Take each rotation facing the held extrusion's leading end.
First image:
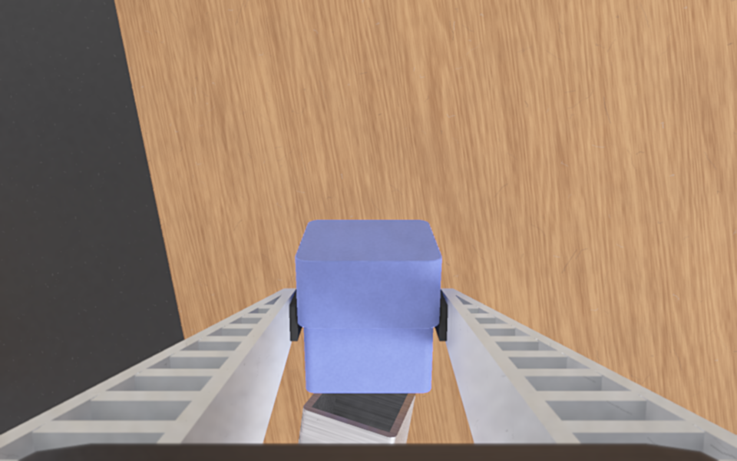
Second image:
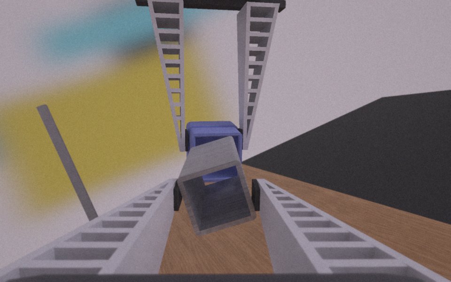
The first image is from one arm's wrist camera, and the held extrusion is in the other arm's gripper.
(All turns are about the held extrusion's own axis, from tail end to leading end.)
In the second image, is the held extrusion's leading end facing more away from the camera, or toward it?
away
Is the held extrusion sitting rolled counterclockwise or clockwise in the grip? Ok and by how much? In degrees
17.7° clockwise
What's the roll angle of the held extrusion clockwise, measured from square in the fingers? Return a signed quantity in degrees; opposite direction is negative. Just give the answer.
17.7
